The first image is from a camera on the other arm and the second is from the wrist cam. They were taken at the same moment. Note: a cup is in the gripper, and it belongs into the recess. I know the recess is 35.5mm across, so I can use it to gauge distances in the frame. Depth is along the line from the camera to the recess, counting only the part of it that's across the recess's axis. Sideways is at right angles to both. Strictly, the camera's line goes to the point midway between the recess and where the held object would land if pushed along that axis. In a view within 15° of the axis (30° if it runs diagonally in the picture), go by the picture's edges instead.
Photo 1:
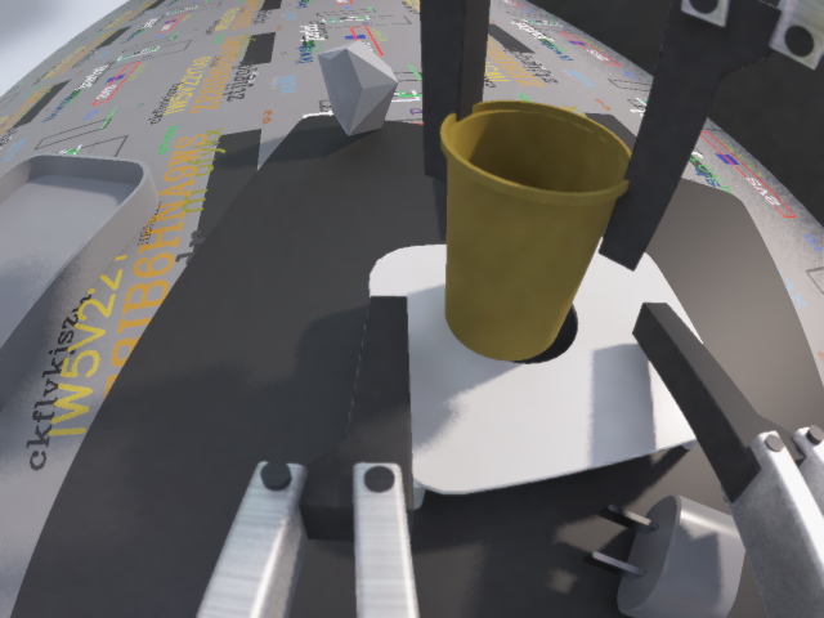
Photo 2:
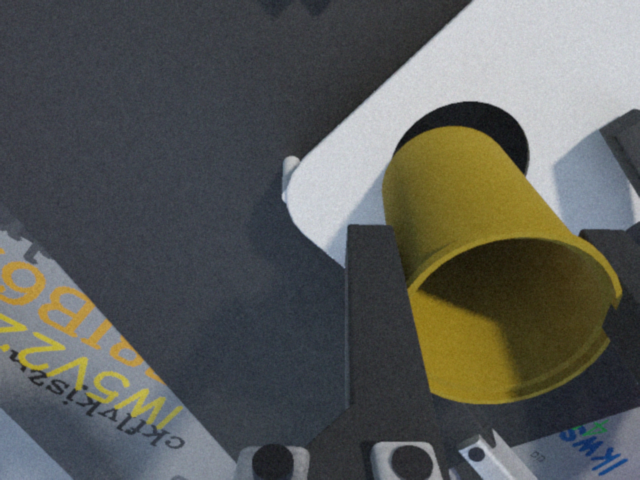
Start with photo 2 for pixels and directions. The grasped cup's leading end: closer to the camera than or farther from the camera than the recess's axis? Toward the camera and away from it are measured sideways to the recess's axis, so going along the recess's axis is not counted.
Farther
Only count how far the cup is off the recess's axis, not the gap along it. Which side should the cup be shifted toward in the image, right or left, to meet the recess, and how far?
Right, 4.9 mm
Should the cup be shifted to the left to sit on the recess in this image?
No
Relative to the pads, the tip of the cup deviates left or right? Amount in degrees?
0.0°
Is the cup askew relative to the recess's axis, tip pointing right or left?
Right
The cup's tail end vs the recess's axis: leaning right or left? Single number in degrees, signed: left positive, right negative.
2.0
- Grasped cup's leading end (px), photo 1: (503, 312)
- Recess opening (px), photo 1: (518, 311)
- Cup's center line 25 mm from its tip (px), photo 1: (519, 243)
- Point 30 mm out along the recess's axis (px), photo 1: (545, 228)
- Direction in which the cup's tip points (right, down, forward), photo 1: [0.01, 0.65, 0.76]
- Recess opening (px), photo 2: (459, 169)
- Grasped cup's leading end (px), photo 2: (445, 186)
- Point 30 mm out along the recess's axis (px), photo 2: (496, 232)
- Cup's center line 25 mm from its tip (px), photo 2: (468, 240)
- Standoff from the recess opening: 1.0 mm
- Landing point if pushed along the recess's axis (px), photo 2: (444, 184)
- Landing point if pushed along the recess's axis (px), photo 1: (502, 314)
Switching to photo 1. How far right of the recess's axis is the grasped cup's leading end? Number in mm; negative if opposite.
-4.1
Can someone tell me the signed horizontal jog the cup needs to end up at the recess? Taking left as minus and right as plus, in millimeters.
+4.1 mm
